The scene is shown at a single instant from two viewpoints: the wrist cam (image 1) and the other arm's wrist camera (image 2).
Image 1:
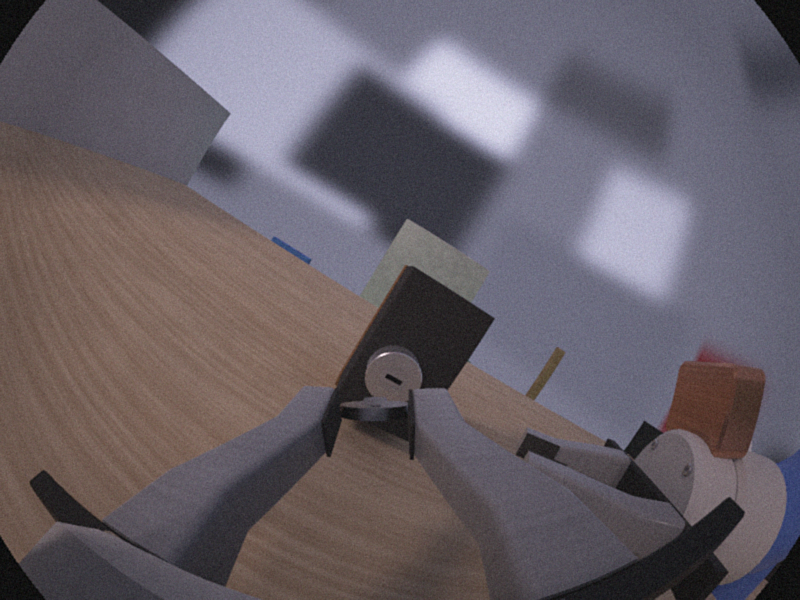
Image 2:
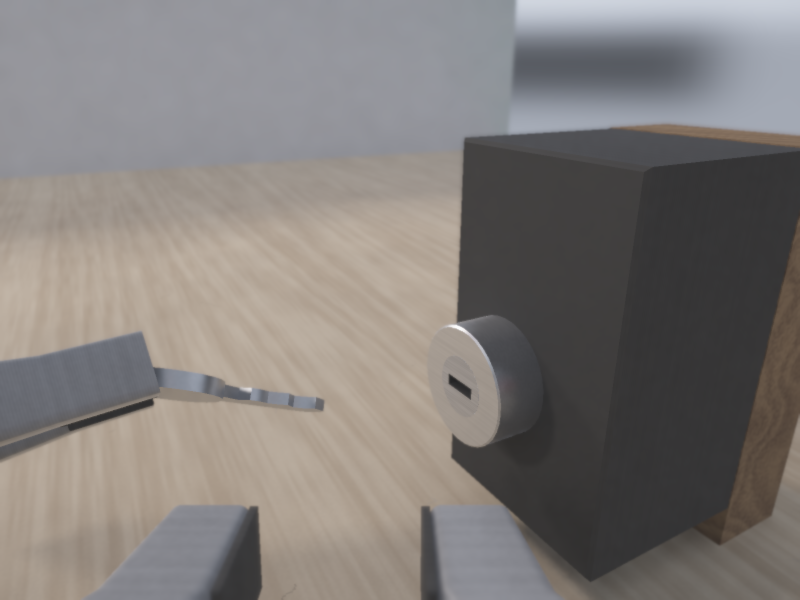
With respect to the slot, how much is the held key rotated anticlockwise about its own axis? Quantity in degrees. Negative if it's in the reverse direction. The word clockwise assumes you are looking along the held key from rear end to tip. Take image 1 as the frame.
32
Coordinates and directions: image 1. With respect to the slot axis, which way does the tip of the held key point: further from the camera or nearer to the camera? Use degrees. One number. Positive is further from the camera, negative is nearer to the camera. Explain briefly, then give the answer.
Tip at x=376, y=400
30 mm back along its center line: x=375, y=408
If it were straight, that would be at x=373, y=441
The difference has a component of 29.6 px nearer to the camera
At about 2.67 px/mm, that's 29.6 / 2.67 = 11.1 mm
Its rear end leans asin(11.1 / 30) = 22° that way, so its tip points further from the camera
Answer: 22
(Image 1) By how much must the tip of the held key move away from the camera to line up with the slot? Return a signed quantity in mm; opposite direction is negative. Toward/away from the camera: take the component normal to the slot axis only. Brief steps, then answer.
Image 1: tip at x=376, y=400, slot at x=393, y=379
Image 2: tip at x=321, y=406, slot at x=459, y=386
Let g be the gap along the axis, d the offset away from image 1's camera, and s the offset to the right in image 1
s ≈ -8.0 mm
In image 1 it looks 8.1 mm out along the axis: 0.39 g + 0.92 d + 0.06 s = 8.1
In image 2 it looks 30.9 mm out along the axis: 0.85 g + 0.03 d - 0.52 s = 30.9
Solving: g = 31.6 mm, d = -4.1 mm
Answer: 4.1
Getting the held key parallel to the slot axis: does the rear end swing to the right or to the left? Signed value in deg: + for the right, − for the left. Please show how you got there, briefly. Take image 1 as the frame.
Tip at x=376, y=400
30 mm back along its center line: x=375, y=408
If it were straight, that would be at x=373, y=441
The difference has a component of 2.7 px to the right
At about 3.24 px/mm, that's 2.7 / 3.24 = 0.8 mm
Its rear end leans asin(0.8 / 30) = 2° that way, so its tip points to the left
Answer: -2
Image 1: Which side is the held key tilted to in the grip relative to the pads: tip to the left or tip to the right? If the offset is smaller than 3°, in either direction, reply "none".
left
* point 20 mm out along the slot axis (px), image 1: x=394, y=396
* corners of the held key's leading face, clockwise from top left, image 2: x=320, y=401, x=324, y=399, x=323, y=411, x=319, y=412
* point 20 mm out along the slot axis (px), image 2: x=385, y=408
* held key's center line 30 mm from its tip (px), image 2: x=183, y=387
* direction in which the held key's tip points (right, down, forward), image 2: [0.88, 0.19, 0.42]
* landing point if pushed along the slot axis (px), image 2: x=438, y=373
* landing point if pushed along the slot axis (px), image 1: x=378, y=372
